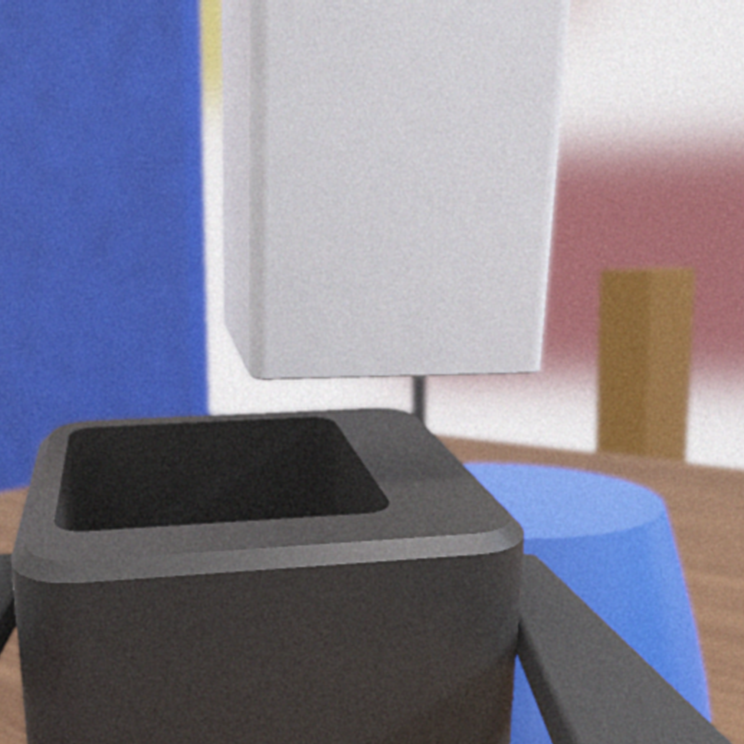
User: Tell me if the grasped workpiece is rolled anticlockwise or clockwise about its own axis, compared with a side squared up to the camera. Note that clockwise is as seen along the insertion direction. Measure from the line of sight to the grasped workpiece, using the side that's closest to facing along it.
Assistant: Anticlockwise
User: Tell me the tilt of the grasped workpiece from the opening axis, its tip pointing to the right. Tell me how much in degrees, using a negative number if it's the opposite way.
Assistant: -1
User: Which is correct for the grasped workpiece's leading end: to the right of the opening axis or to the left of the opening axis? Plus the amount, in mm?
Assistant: 19.0 mm right
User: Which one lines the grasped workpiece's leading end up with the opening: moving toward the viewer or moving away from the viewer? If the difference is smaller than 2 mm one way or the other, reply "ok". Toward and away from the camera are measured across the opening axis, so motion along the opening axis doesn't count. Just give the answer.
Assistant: Toward
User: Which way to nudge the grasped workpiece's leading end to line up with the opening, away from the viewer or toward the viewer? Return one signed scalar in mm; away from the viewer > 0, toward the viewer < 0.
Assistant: -6.7
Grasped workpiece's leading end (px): (366,345)
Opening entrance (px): (214,465)
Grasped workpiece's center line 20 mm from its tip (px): (372,183)
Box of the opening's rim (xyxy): [51, 415, 396, 533]
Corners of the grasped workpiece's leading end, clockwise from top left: (221,322), (453,318), (545,374), (250,381)
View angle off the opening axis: 70°
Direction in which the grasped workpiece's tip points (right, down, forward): [-0.02, 0.96, 0.27]
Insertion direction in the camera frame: [0.00, 0.96, 0.28]
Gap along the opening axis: 13.5 mm
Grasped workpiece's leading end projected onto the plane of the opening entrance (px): (364,447)
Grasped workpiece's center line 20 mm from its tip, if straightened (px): (369,183)
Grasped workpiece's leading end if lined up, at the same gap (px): (211,358)
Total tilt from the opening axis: 1°
